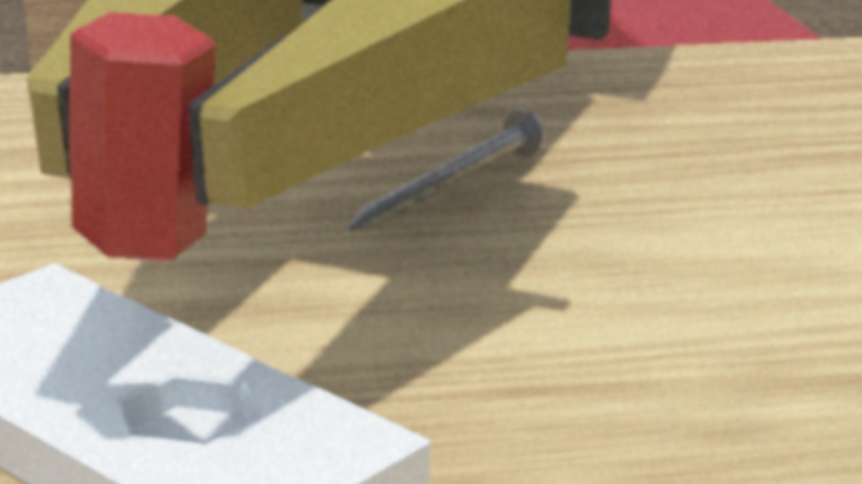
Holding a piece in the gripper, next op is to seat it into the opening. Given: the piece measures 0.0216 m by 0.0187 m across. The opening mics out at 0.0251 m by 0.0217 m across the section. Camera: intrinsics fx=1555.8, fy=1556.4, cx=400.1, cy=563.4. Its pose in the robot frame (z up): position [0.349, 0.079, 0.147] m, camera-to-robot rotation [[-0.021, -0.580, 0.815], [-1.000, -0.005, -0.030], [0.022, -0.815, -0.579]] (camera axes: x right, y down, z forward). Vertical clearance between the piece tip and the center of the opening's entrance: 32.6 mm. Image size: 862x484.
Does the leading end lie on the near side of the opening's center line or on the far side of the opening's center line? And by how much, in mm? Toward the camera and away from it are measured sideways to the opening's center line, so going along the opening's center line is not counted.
near side, 0.9 mm
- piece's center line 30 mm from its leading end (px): (143, 52)
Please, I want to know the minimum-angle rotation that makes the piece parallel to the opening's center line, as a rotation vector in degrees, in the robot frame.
[-6, 2, 0]
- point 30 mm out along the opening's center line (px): (178, 246)
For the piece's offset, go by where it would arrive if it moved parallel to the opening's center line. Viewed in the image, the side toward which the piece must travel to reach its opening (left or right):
Right
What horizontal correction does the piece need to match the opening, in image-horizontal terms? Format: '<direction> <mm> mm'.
right 6.3 mm
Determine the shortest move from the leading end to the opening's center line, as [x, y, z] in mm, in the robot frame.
[1.7, -6.1, 0.0]
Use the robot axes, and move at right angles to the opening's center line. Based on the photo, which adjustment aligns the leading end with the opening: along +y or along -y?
-y
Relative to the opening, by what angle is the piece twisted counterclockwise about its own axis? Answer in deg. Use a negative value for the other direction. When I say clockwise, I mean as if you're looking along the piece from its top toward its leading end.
20
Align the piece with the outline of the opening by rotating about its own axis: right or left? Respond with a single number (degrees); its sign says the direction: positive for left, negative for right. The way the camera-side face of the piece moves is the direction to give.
20
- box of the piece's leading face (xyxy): [81, 211, 196, 261]
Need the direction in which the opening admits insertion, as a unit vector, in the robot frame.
[0.00, 0.00, -1.00]
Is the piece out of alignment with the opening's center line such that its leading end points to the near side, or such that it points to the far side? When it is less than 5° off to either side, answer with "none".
none
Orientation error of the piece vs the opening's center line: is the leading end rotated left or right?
left
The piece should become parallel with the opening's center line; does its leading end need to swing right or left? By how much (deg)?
right, 5°
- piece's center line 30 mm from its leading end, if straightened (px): (124, 48)
